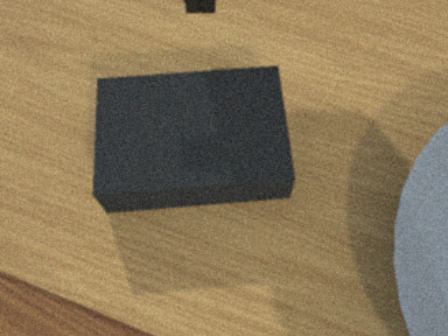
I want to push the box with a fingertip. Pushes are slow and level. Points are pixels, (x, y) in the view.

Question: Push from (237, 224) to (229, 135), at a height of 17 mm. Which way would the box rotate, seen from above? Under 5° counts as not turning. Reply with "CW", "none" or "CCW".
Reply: CCW
